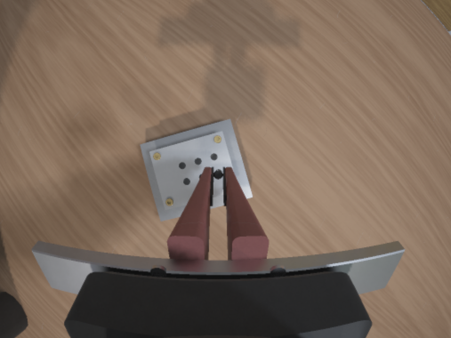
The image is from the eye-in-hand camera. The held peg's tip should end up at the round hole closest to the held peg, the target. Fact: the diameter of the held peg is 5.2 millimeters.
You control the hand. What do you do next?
It's lined up and straight, so push it straight in.
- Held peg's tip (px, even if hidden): (218, 173)
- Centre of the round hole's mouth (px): (218, 172)
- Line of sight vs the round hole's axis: 1.1 degrees
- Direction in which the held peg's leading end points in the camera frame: [0.01, 0.10, 1.00]
